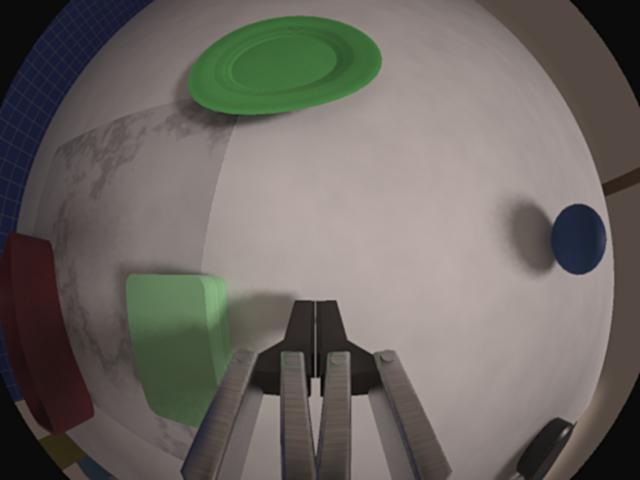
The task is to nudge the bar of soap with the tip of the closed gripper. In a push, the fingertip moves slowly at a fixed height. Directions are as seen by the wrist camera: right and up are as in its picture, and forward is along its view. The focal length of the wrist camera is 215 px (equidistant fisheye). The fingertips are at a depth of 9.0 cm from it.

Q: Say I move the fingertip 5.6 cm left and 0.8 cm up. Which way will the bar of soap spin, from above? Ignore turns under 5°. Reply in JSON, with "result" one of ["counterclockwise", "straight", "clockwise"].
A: {"result": "counterclockwise"}
